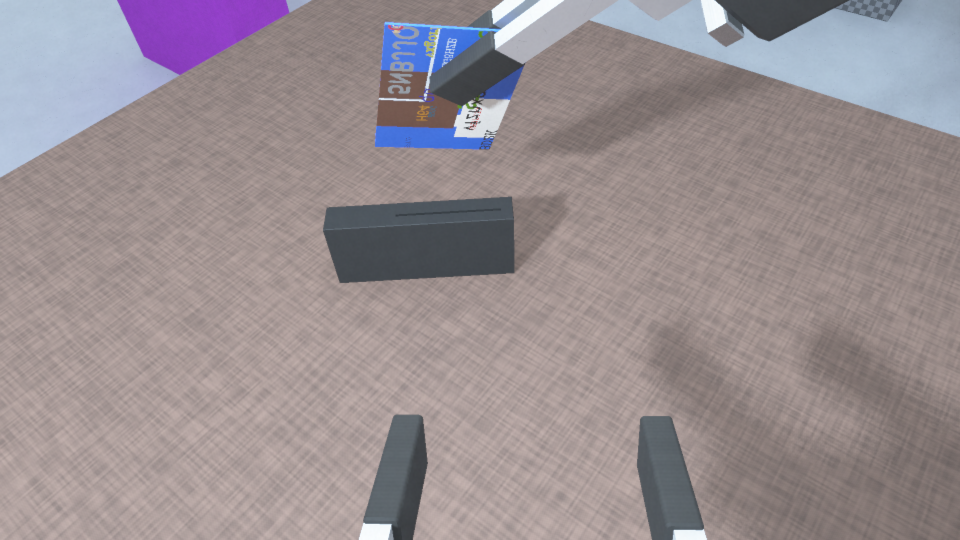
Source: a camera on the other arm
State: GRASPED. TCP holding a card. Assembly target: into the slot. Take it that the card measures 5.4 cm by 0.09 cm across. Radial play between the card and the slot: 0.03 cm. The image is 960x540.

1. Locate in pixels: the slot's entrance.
(448, 212)

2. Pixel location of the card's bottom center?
(433, 147)

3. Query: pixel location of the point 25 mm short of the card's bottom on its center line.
(440, 119)

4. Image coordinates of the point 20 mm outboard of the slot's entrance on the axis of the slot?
(444, 183)

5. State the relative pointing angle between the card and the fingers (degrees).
32

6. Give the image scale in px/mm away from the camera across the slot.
1.3

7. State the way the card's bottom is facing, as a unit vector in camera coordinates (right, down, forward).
[-0.19, 0.31, 0.93]

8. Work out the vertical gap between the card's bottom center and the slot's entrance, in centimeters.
4.21

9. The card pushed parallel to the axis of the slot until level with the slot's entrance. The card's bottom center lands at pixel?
(441, 212)

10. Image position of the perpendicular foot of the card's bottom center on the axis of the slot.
(440, 147)

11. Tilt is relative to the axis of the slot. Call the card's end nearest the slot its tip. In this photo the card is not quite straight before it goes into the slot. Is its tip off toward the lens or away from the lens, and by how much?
Away from the lens, 24°

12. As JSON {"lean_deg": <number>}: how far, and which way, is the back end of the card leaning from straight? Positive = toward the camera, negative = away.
{"lean_deg": 24}

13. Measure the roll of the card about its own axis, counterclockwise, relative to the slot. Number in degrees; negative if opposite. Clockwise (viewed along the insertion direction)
4

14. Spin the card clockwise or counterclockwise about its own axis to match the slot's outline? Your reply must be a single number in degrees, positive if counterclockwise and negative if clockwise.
-4
